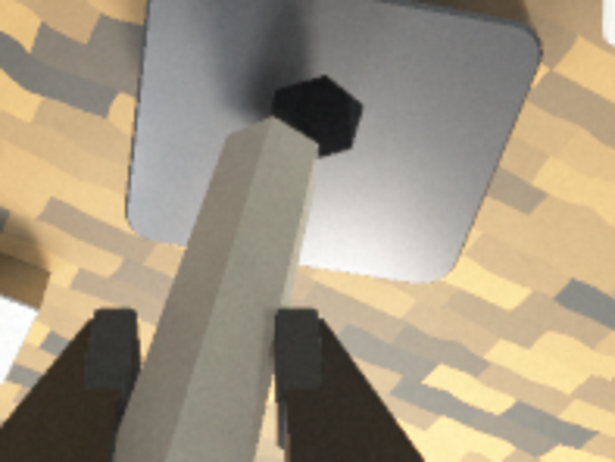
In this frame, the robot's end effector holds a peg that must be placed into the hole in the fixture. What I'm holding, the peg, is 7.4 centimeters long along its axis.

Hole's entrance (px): x=314, y=120
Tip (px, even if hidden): x=272, y=160
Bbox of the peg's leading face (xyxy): [230, 120, 314, 198]
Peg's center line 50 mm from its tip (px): x=210, y=370
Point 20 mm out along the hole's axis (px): x=316, y=188
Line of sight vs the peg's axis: 34°
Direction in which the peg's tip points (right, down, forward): [0.18, -0.66, 0.73]
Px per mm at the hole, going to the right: 5.9
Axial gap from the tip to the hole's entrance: 7.9 mm
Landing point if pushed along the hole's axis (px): x=272, y=135
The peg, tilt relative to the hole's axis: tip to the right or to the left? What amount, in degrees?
Right, 8°
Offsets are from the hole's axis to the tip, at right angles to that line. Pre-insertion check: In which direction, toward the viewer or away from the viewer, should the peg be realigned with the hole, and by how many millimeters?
Toward the viewer, 2.9 mm
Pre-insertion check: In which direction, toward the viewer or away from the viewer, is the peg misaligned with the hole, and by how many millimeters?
Away from the viewer, 2.9 mm
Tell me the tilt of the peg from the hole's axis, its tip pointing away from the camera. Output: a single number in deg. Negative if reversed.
+1
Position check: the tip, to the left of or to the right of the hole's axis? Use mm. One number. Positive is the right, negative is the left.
-7.1
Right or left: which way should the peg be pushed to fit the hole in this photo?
It should be pushed to the right.
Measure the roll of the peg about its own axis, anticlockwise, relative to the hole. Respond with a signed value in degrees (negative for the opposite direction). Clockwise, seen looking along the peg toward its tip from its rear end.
+10
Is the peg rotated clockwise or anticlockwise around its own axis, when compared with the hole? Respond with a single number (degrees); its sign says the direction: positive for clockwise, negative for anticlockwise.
-10
